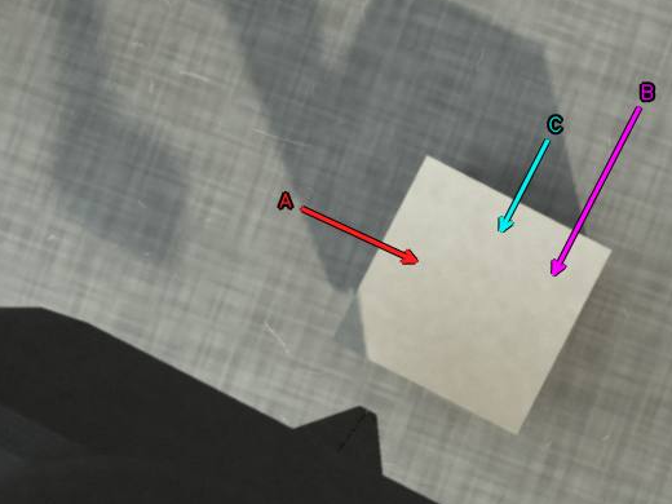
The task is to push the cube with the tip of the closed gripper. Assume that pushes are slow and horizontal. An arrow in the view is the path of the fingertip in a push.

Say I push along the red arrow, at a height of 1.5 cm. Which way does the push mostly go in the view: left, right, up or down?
right

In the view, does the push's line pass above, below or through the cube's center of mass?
Through it

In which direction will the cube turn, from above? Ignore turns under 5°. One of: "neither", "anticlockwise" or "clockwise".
neither
